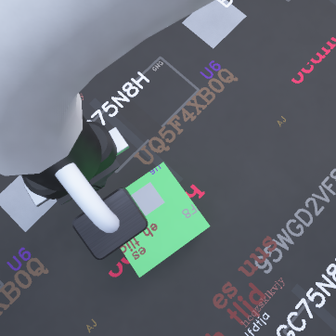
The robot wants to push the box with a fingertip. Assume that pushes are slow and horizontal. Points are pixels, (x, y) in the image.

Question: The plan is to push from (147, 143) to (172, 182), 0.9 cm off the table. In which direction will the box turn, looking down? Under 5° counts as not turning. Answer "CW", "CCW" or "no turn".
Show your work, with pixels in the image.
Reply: In the image, it goes mostly down.
The center of mass is at (153, 219).
The push's line passes right of the center of mass.
Pushing down, right of the center of mass, turns it clockwise.
Answer: CW
